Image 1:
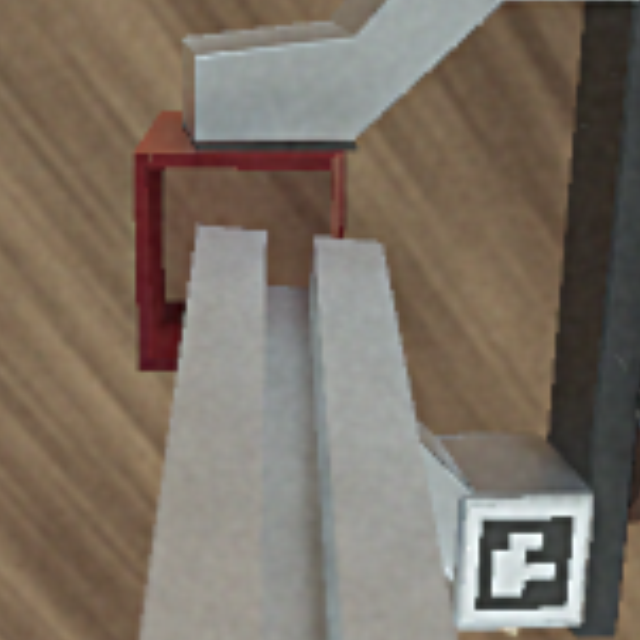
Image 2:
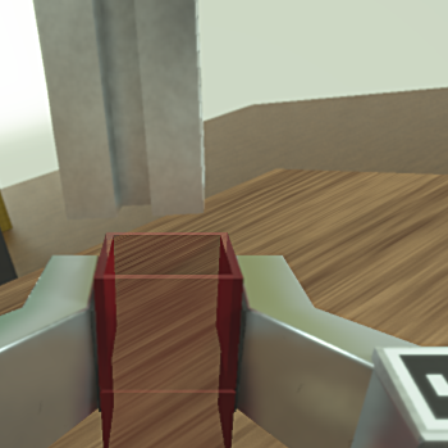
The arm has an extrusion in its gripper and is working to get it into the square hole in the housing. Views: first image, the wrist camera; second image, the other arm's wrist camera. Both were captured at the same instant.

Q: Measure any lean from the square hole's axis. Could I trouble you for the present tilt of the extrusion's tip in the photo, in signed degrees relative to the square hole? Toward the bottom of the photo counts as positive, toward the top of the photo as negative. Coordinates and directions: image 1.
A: -4°
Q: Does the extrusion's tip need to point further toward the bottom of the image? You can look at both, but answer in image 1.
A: Yes
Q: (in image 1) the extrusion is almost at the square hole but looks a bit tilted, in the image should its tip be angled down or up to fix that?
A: its tip should be angled down.
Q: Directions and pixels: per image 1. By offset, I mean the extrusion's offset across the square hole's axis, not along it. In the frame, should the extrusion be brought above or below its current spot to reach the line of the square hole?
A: Above
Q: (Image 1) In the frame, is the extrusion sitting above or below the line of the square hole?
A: Below
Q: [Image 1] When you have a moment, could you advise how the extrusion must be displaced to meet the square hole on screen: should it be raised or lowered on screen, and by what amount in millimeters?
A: Raised, 4.3 mm
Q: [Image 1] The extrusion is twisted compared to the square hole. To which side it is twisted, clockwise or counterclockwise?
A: Clockwise
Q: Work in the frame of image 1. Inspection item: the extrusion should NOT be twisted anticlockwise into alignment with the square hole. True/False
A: False
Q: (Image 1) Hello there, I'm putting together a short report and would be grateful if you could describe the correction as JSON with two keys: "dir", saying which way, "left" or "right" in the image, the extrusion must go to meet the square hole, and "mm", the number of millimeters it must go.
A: {"dir": "left", "mm": 5.1}
